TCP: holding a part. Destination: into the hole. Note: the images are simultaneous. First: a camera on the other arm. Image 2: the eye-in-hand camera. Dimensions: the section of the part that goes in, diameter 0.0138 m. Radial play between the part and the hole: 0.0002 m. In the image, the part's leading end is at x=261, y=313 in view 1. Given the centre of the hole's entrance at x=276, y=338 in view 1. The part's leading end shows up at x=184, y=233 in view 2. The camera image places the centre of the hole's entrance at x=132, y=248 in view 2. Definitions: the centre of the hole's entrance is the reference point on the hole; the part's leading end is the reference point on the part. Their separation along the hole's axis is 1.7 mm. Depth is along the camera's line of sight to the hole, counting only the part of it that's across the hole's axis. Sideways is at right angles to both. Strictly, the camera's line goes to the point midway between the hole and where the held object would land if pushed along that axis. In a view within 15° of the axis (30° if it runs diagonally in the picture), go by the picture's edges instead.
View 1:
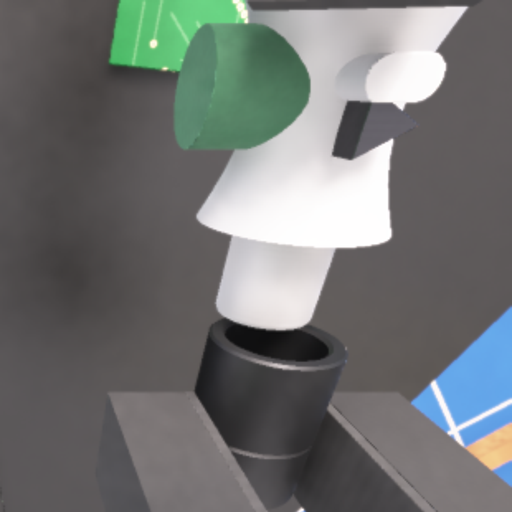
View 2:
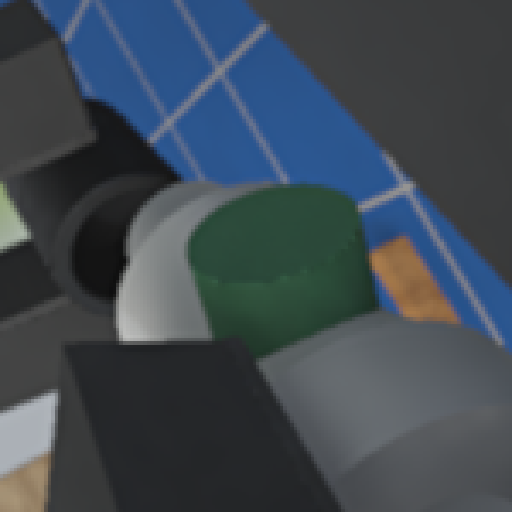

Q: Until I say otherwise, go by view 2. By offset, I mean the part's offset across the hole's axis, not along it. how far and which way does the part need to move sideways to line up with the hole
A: 6 mm left
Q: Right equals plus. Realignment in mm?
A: -6 mm
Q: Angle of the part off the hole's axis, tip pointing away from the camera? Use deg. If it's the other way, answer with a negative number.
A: 0
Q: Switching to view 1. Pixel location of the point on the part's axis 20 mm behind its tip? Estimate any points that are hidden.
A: x=300, y=179
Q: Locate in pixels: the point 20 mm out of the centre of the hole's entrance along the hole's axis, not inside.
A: x=320, y=200
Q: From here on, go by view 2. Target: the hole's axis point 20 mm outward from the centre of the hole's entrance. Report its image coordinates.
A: x=198, y=337
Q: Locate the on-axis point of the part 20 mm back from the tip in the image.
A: x=259, y=321
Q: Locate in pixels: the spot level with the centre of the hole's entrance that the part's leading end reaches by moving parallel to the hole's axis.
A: x=178, y=227
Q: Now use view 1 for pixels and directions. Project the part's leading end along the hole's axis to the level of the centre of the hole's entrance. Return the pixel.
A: x=258, y=322
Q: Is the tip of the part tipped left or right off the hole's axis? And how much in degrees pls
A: 0°
